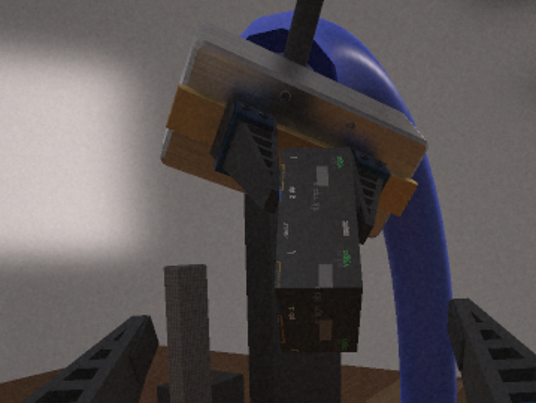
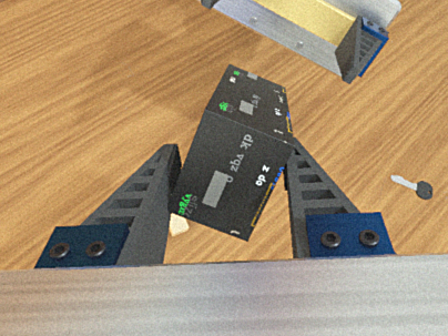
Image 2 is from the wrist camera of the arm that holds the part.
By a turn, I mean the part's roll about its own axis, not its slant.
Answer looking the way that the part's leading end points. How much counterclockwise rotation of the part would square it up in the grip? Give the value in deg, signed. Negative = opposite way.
+26
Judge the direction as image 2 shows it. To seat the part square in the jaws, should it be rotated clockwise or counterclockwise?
Counterclockwise
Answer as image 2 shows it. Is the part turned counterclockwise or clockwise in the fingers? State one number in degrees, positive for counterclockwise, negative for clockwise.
-26
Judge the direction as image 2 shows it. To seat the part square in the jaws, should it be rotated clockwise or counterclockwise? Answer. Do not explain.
Counterclockwise
